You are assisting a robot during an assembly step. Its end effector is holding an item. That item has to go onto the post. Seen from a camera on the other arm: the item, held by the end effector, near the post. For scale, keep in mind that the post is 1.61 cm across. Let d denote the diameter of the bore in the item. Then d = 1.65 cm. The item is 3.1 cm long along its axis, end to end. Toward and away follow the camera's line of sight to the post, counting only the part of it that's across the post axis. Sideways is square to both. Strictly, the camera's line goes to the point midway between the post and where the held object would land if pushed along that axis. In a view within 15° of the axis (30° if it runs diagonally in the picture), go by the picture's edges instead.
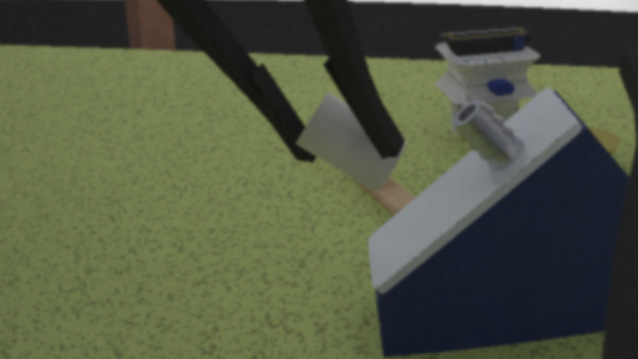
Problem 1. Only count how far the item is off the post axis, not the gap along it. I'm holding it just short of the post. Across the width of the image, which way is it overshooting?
To the left.

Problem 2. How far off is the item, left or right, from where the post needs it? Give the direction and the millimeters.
32 mm left

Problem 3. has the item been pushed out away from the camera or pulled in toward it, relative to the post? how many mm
pulled in toward the camera, 8 mm

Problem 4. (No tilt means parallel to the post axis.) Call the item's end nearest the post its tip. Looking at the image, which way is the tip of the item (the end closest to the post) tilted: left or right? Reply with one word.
right

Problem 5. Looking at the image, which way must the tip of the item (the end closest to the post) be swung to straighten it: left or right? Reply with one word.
left

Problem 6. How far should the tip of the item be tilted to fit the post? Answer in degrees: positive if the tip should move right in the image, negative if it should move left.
-13°

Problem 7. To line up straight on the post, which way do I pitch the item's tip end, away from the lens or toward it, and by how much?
Away from the lens, 14°
